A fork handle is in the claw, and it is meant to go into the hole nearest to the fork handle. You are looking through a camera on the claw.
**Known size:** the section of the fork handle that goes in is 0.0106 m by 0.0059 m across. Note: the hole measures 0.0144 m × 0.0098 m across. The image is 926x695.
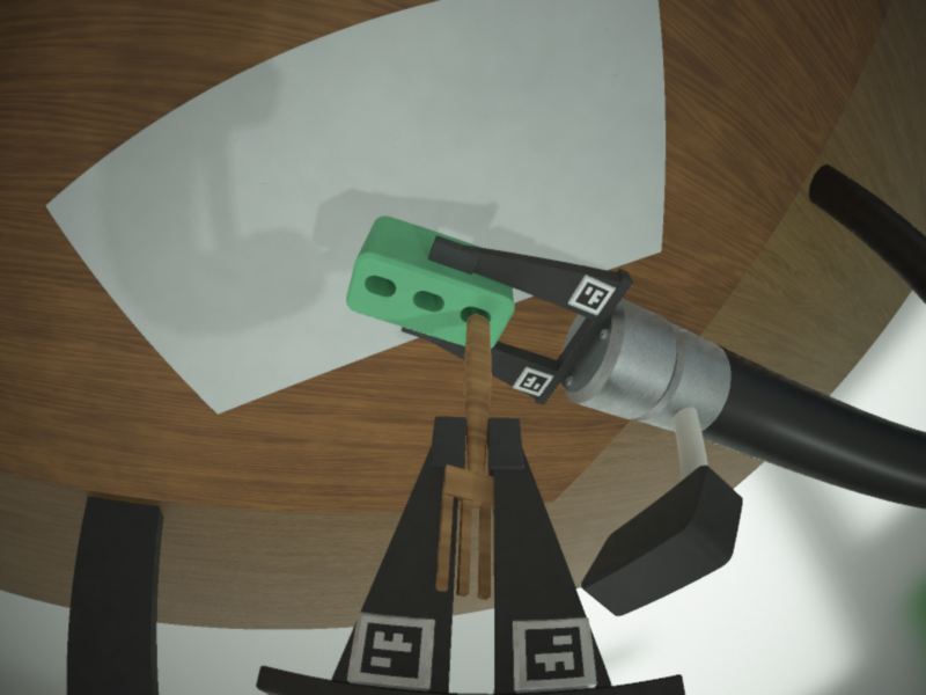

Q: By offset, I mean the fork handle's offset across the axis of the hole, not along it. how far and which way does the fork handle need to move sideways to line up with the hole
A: 1.3 mm left
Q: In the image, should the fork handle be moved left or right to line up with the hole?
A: Left
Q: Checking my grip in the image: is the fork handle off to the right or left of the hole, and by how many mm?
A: Right, 1.3 mm
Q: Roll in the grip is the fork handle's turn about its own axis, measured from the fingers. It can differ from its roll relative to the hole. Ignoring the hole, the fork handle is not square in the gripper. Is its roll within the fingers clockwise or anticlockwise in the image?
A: Clockwise
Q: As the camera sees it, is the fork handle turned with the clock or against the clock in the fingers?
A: with
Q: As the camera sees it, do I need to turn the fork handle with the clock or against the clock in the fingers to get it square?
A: against
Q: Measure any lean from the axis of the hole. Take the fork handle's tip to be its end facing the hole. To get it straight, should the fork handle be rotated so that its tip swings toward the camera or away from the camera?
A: Toward the camera
